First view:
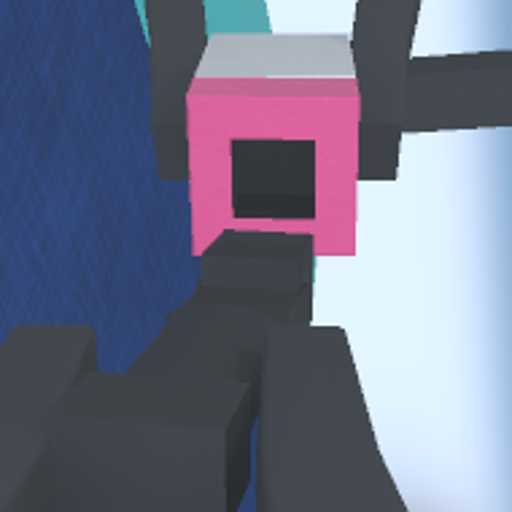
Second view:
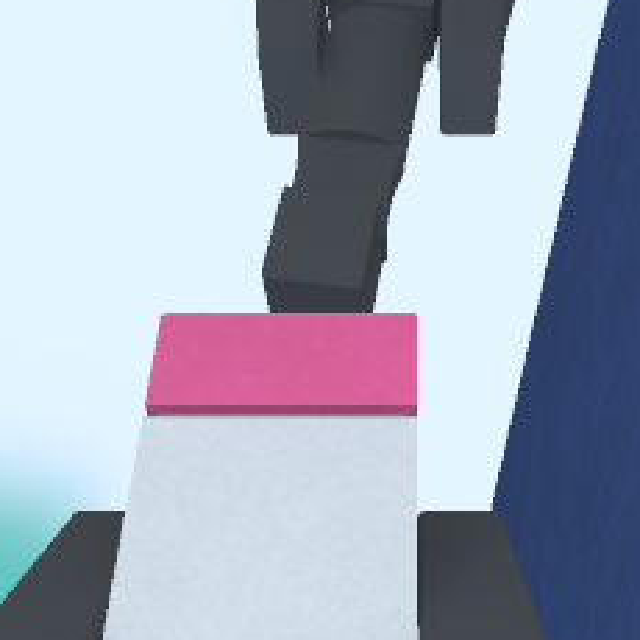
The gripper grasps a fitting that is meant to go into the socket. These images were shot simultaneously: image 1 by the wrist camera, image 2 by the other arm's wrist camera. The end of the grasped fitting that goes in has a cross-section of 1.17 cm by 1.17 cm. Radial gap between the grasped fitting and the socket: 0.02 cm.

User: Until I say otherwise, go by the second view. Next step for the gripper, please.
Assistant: Tilt the fitting's rear end 7 degrees left and 9 degrees away from the camera, pivoting on its leading end. Move the fitting 0.9 mm left and 6.6 mm towards the camera. Then guide it straight in.

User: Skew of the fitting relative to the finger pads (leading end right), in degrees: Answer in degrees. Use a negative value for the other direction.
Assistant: -9

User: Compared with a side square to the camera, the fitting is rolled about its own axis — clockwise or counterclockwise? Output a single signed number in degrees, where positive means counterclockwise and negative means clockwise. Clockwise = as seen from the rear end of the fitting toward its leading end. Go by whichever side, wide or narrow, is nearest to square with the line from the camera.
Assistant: -13

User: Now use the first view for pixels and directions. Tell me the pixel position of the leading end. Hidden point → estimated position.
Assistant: x=269, y=273

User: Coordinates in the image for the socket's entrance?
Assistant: x=273, y=179

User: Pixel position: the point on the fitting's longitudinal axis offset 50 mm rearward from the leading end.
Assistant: x=164, y=433

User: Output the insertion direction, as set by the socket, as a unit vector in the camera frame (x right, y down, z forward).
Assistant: [0.00, -0.41, 0.91]

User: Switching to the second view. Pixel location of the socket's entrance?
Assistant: x=300, y=394

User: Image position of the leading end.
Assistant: x=314, y=312

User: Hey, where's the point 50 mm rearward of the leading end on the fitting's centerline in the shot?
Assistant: x=382, y=22

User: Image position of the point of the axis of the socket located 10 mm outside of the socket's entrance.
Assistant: x=305, y=323

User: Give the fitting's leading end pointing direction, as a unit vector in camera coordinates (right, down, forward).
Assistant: [-0.15, 0.88, -0.45]

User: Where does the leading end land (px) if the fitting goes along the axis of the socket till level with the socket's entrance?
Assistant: x=306, y=434

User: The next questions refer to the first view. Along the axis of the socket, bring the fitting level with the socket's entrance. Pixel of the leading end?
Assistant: x=273, y=223

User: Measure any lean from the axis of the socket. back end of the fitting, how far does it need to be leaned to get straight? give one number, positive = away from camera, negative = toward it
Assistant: +7°

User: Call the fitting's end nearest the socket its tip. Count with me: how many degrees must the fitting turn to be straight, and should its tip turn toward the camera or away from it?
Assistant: 7 degrees, toward the camera.
